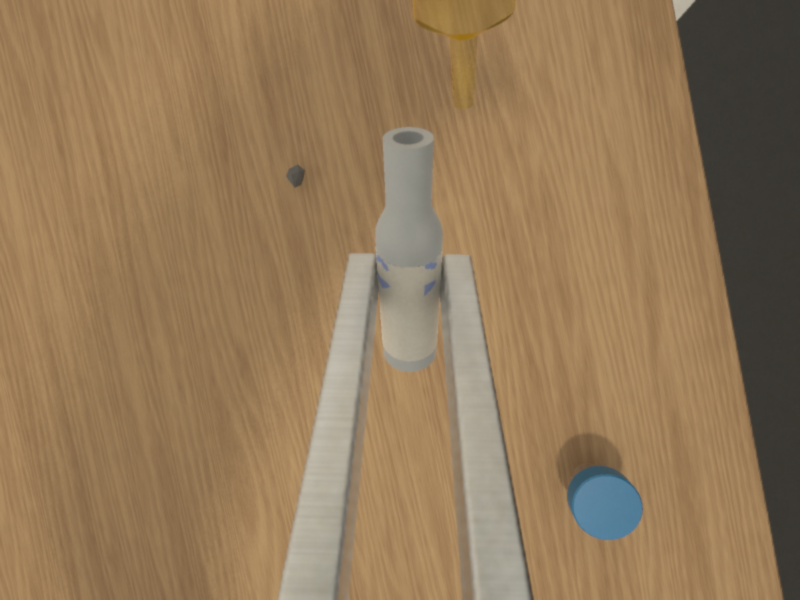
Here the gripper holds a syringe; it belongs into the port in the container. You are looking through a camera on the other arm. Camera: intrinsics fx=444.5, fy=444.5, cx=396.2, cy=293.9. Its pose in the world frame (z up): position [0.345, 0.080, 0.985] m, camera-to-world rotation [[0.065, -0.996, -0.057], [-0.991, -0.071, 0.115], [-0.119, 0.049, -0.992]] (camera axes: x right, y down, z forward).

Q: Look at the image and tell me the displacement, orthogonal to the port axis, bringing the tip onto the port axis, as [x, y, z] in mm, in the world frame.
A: [-2.6, 8.3, 3.1]
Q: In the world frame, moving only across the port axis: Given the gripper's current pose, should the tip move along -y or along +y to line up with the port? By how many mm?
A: 8.3 mm +y
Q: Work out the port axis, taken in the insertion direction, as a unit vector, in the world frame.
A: [-0.76, 0.00, -0.65]
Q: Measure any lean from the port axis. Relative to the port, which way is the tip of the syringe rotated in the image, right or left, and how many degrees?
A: Right, 4.5 degrees
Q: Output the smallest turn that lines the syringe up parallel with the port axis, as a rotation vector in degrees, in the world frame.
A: [3, 12, -3]
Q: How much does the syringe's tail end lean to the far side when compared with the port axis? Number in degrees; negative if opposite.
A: -11.9
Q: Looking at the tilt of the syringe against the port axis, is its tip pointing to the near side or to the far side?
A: far side
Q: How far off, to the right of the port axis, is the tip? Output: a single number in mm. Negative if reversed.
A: 8.5
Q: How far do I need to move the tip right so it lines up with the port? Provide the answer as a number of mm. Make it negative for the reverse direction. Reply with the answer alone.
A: -8.5
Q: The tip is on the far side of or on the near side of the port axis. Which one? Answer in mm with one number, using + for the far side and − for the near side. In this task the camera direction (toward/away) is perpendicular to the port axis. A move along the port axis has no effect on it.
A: 3.6
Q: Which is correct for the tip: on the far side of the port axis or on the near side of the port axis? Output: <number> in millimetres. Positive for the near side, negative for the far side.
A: -3.6
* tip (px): (463, 103)
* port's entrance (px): (408, 137)
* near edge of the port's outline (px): (407, 144)
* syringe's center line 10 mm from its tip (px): (463, 37)
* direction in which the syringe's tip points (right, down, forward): [0.12, 0.57, 0.81]
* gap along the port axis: 4.0 mm
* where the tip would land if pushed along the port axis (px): (461, 128)
